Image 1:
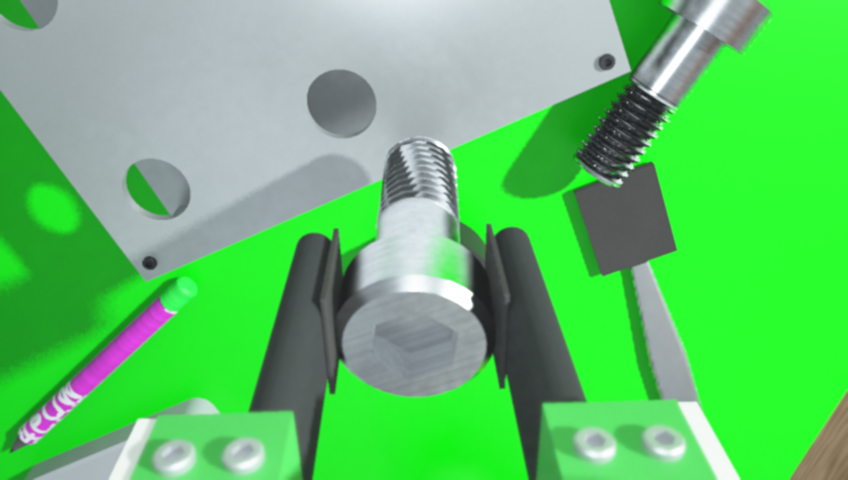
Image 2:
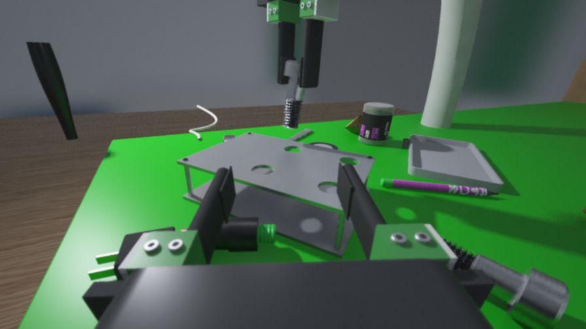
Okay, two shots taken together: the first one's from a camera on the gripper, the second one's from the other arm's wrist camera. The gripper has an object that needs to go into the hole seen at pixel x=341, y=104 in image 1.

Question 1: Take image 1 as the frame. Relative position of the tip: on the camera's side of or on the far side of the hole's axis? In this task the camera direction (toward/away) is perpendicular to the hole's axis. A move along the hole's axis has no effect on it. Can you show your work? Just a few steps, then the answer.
Image 1: tip at x=419, y=167, hole at x=341, y=104
Image 2: tip at x=290, y=127, hole at x=293, y=149
Let g be the gap along the axis, d the offset away from image 1's camera, and s the offset to the right in image 1
s ≈ 23.4 mm
In image 1 it looks 10.2 mm out along the axis: 0.3 g + 0.94 d - 0.19 s = 10.2
In image 2 it looks 25.6 mm out along the axis: 0.94 g + 0.2 d + 0.28 s = 25.6
Solving: g = 18.2 mm, d = 9.8 mm
So: far side
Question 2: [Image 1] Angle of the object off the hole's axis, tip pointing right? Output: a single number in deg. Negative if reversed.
1
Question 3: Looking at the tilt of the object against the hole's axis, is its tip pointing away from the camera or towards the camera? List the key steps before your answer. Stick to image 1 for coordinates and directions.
If it were straight, the object would be seen about 22° from end-on
It's seen about 28° from end-on
Its rear end leans 28 - 22 = 6° away from the camera, so its tip points towards the camera
So: towards
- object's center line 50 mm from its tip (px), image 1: x=416, y=280
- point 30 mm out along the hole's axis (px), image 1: x=331, y=140
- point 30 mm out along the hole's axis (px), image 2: x=294, y=122
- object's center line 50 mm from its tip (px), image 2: x=297, y=82
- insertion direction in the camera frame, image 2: [-0.04, 0.90, 0.42]
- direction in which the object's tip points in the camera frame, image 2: [-0.15, 0.91, 0.38]
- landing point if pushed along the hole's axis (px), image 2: x=289, y=141
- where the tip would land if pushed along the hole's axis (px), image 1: x=418, y=144
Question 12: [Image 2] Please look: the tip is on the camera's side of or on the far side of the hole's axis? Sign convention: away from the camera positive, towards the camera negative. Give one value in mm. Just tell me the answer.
24.9
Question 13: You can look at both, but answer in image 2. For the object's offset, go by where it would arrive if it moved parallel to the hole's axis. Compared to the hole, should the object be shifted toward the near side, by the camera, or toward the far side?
Toward the near side, 24.9 mm.
